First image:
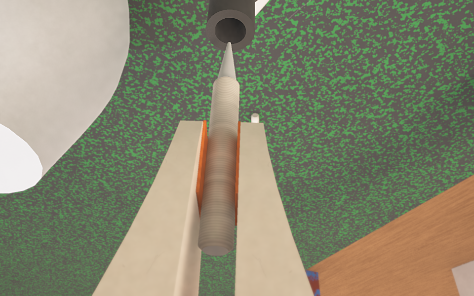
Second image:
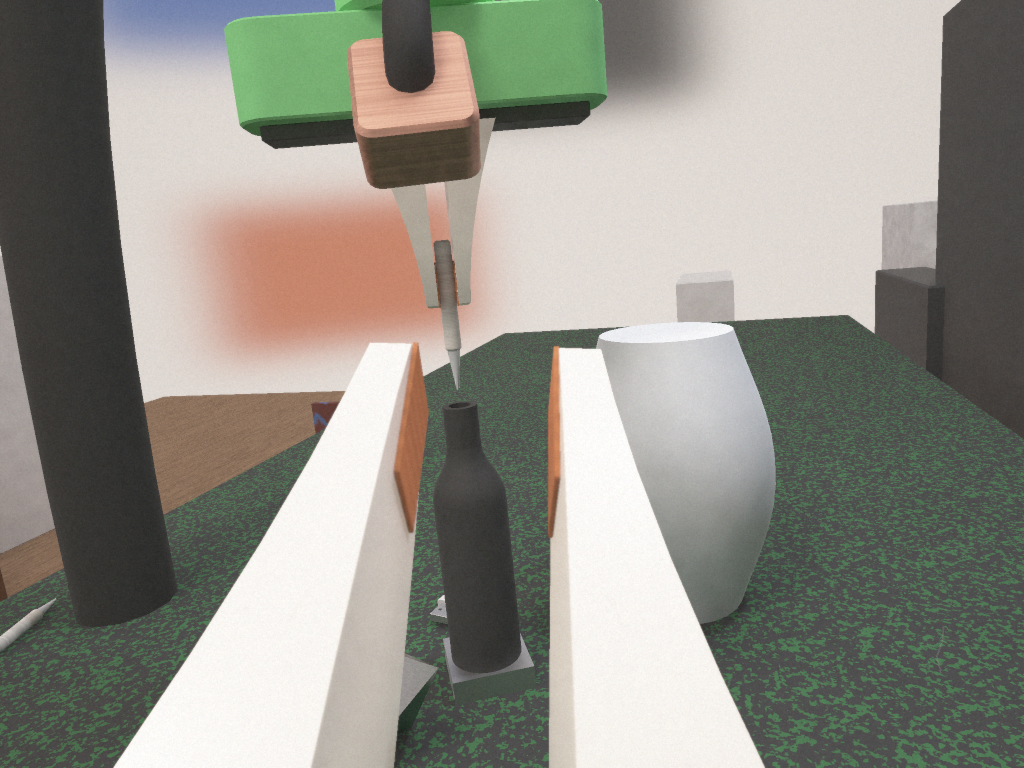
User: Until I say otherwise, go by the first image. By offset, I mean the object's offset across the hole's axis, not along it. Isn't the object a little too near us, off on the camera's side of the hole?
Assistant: Yes
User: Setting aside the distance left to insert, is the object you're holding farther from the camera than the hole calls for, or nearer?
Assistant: Nearer
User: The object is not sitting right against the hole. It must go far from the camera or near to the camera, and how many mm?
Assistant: Far from the camera, by 1.1 mm.
